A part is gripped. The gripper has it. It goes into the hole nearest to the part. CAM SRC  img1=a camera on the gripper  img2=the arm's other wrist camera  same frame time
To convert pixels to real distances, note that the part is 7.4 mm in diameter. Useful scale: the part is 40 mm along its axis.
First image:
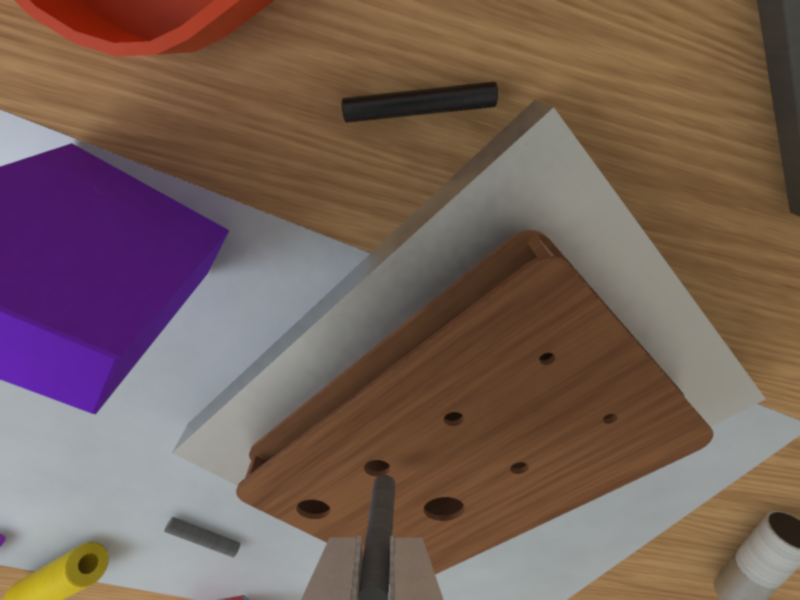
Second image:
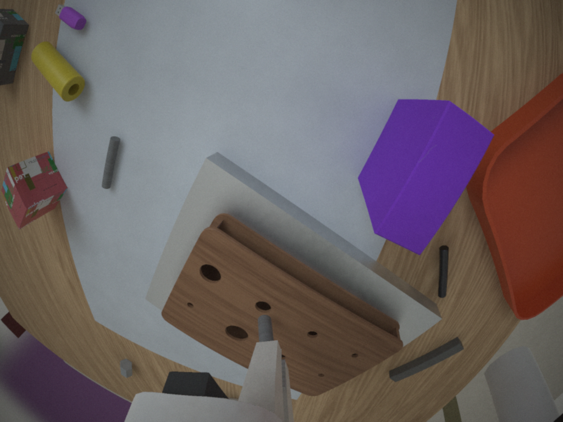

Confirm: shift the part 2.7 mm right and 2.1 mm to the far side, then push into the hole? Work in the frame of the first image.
Not yet. That move goes the wrong way. Swing the part's back end 3° right and 17° to the far side, pivoting on its tip. Move the part 2.7 mm left and 2.1 mm to the far side. Then slide it straight in.
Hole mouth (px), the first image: (377, 468)
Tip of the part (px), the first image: (384, 484)
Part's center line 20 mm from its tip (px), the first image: (379, 532)
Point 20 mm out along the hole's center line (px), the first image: (374, 525)
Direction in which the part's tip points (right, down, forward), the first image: [0.04, -0.25, 0.97]
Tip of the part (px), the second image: (264, 319)
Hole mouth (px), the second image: (263, 307)
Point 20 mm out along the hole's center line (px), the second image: (254, 333)
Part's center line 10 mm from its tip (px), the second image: (265, 332)
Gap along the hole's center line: 7.4 mm
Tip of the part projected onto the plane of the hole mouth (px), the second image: (267, 310)
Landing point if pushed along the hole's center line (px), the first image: (385, 464)
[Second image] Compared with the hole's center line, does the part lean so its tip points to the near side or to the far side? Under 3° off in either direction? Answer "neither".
Far side
